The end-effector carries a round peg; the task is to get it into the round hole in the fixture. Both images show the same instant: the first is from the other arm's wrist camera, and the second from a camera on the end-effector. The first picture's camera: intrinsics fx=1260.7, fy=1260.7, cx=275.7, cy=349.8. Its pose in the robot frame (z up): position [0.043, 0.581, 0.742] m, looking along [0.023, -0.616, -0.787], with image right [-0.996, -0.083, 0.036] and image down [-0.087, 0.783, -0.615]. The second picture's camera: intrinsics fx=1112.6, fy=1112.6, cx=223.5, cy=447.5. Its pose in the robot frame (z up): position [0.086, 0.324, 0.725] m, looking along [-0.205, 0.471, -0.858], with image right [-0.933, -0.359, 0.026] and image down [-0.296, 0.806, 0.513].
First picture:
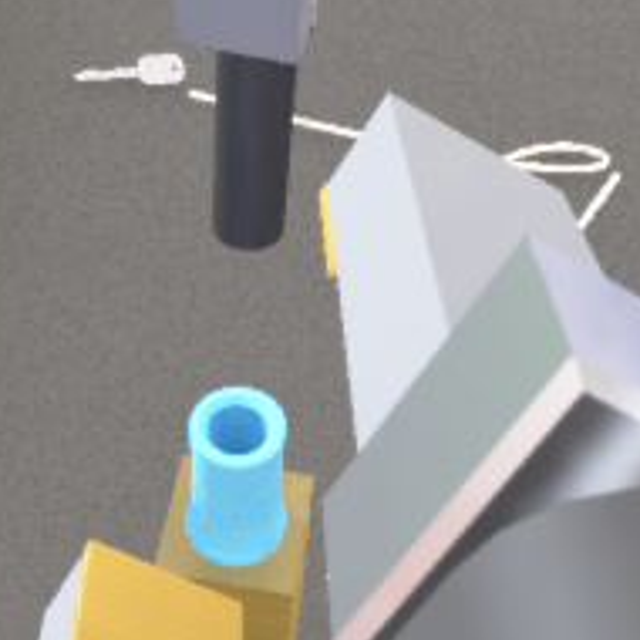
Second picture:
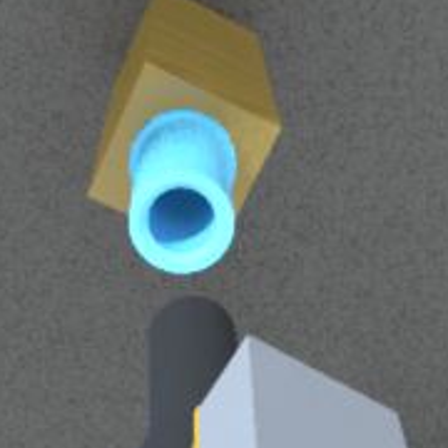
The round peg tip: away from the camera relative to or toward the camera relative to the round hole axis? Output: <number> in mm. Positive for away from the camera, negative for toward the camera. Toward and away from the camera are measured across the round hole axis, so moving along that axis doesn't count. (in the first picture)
3.9

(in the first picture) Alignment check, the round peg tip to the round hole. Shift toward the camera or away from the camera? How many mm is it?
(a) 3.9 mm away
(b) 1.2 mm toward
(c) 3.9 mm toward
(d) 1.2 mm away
c

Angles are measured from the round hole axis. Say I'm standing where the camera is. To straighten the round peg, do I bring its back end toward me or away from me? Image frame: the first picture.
Toward

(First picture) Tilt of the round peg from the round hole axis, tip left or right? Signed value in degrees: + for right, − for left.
-1

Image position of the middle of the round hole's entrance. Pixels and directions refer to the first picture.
[237, 426]

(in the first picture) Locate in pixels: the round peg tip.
[247, 231]

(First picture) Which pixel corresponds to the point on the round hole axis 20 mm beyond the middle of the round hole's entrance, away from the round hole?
[238, 377]

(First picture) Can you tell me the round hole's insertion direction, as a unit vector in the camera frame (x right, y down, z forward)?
[-0.04, 0.62, 0.79]

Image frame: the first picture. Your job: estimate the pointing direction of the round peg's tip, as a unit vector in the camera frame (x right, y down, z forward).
[-0.06, 0.67, 0.74]

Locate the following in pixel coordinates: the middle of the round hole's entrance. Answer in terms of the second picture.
[181, 223]

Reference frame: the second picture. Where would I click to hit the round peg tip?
[191, 334]

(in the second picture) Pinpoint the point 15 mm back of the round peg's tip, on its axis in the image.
[195, 368]

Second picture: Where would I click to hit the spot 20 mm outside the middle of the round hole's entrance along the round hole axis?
[181, 256]

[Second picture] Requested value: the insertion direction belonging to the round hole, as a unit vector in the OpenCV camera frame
[-0.03, -0.51, 0.86]

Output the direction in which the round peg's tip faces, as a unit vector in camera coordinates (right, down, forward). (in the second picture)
[-0.07, -0.46, 0.89]

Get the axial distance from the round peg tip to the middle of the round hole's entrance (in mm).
65.9 mm

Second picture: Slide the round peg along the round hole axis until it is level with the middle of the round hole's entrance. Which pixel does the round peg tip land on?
[191, 208]

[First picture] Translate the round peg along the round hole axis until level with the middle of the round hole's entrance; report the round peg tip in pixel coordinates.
[243, 413]

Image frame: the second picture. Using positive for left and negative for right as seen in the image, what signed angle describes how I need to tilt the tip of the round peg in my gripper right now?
-2°

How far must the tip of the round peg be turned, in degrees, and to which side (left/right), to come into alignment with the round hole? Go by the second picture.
2 degrees, right
